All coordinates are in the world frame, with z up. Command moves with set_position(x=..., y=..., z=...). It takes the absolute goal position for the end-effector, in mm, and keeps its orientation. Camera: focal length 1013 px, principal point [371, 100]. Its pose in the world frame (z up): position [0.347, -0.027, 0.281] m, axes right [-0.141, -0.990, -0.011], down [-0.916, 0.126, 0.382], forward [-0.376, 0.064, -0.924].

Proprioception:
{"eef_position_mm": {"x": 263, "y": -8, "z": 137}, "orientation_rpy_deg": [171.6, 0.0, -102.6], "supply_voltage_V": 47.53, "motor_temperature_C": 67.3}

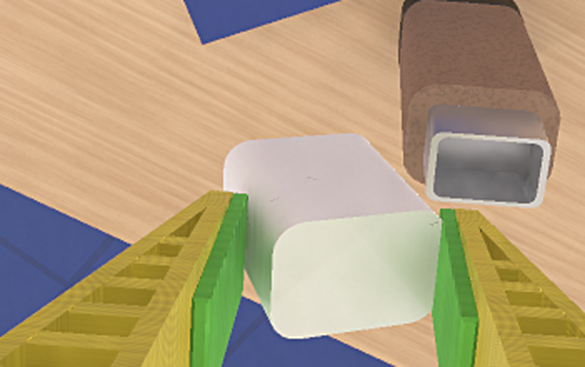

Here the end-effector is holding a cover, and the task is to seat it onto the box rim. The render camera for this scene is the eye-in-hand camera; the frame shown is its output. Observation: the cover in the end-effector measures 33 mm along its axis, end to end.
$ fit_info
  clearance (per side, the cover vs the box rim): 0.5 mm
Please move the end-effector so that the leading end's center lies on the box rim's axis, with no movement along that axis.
set_position(x=259, y=-43, z=137)

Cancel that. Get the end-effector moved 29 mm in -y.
set_position(x=263, y=-37, z=137)
